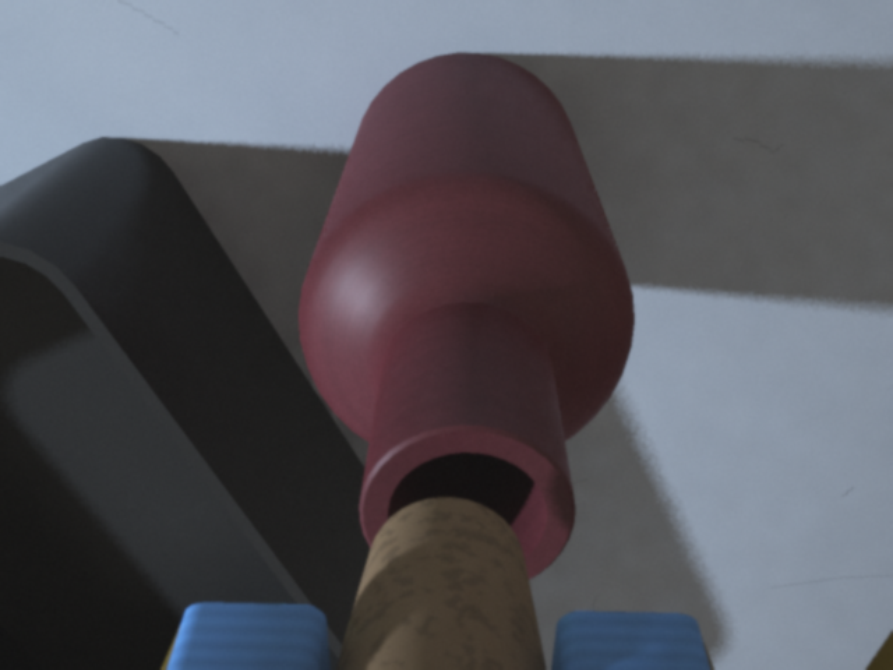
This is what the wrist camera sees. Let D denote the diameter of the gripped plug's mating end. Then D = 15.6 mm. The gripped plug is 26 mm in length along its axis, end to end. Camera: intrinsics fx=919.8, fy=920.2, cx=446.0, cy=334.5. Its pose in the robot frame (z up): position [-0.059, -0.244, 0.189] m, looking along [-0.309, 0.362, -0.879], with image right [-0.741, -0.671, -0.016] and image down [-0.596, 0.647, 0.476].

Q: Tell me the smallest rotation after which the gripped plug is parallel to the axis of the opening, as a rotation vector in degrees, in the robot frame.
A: [-9, -8, 0]
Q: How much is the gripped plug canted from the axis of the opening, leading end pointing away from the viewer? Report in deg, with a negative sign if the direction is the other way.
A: +12
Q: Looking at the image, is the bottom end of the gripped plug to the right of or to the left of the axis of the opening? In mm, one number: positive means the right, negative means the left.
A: -2.0
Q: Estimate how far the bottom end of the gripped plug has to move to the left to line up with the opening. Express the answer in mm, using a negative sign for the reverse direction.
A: -2.0
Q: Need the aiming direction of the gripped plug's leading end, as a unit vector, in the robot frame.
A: [-0.14, 0.15, -0.98]
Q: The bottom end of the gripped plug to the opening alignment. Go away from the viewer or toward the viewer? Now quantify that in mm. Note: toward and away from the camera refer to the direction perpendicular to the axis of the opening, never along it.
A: Away, 2.6 mm
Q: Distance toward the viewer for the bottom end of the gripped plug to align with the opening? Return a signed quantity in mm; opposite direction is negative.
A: -2.6
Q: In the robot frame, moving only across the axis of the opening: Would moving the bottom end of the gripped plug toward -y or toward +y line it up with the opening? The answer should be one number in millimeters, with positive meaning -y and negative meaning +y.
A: -0.6
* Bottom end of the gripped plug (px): [446, 568]
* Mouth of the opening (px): [467, 517]
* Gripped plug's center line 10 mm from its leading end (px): [443, 633]
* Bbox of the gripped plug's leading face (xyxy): [368, 497, 524, 636]
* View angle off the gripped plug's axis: 31°
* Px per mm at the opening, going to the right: 9.7
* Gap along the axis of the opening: 10.4 mm
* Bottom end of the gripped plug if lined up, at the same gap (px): [467, 589]
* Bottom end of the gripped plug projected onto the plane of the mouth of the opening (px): [448, 497]
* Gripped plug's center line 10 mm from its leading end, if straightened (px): [444, 653]
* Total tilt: 12°
